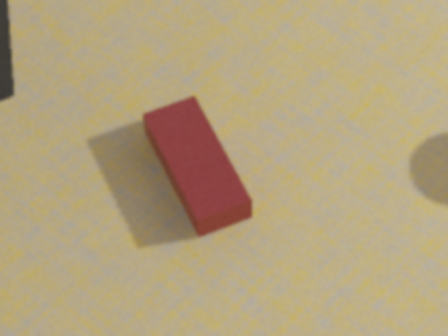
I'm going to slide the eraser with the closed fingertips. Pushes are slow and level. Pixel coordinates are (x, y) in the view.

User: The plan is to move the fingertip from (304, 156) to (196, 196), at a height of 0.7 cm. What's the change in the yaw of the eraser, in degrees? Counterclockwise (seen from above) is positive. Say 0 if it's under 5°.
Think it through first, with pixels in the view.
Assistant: In the view, it goes mostly left.
The center of mass is at (196, 165).
The push's line passes below the center of mass.
Pushing left, below the center of mass, turns it clockwise.
Answer: -33
